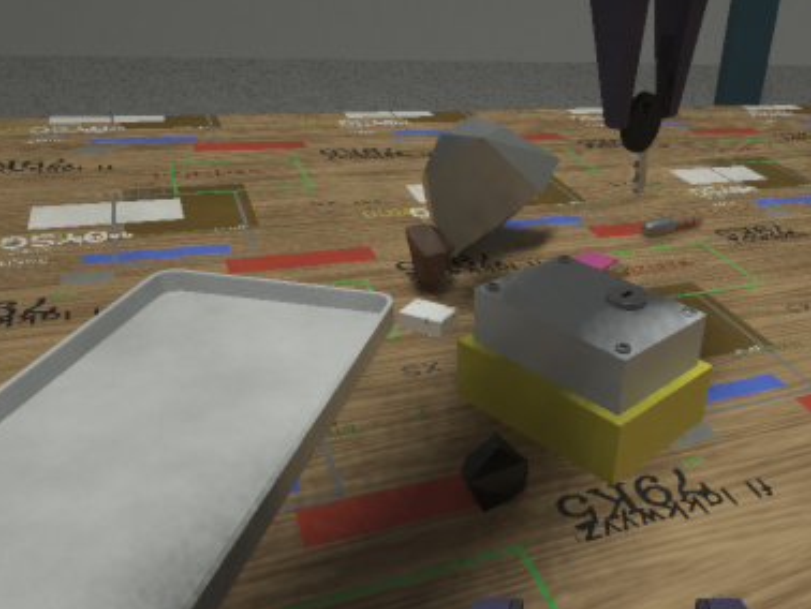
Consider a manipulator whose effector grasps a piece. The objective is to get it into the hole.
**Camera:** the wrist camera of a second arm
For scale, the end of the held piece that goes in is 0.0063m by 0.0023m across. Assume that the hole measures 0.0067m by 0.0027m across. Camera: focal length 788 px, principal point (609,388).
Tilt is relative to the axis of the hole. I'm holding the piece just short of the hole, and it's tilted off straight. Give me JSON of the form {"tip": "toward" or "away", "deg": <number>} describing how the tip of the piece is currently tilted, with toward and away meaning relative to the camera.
{"tip": "away", "deg": 13.0}
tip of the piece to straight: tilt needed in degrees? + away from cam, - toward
-13.0°
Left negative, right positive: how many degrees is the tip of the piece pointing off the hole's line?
3.6°
